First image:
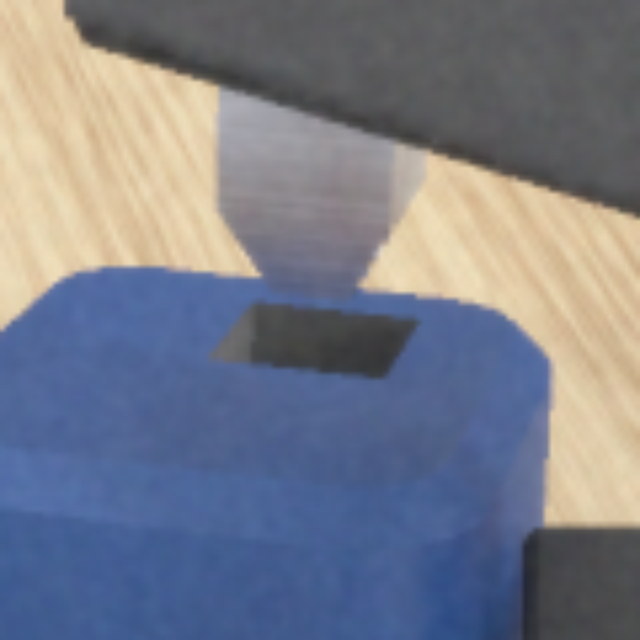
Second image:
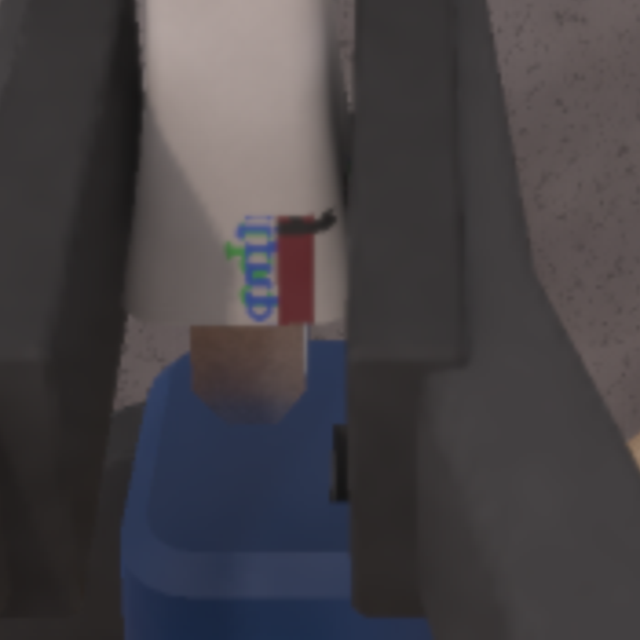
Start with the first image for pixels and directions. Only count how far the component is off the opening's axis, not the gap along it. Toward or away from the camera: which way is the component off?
Toward the camera
